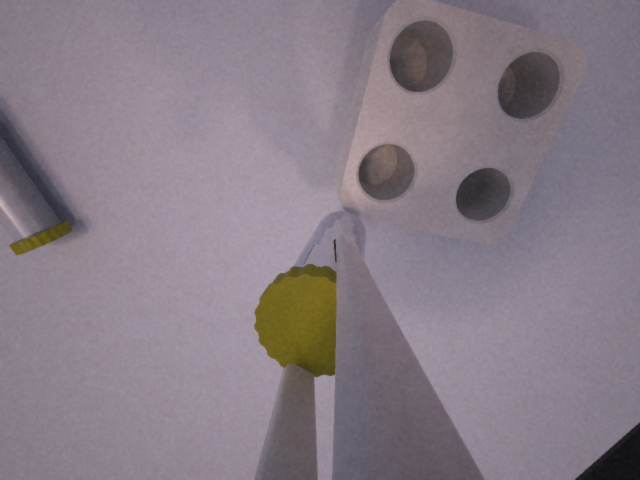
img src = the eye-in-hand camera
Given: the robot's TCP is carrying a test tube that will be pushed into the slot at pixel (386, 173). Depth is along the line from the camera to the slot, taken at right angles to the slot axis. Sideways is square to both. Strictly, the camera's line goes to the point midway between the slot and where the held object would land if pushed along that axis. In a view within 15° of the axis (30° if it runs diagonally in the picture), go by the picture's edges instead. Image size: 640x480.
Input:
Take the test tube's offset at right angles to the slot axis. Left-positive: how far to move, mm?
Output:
-36.3 mm
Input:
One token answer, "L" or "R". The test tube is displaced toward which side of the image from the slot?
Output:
L
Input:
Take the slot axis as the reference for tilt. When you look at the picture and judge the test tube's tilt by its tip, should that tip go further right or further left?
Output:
The tip should go further left.
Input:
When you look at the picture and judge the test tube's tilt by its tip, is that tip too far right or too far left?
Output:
The tip is too far right.
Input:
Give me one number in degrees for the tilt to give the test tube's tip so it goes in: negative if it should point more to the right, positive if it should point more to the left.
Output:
+7.0°
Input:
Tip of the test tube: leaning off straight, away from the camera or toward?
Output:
Away
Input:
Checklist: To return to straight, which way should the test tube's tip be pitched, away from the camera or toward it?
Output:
The tip should be pitched 8.9° toward the camera.
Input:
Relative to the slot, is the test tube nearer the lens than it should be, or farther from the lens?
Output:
Farther
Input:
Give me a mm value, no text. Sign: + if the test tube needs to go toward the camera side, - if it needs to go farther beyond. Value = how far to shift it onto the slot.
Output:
14.4
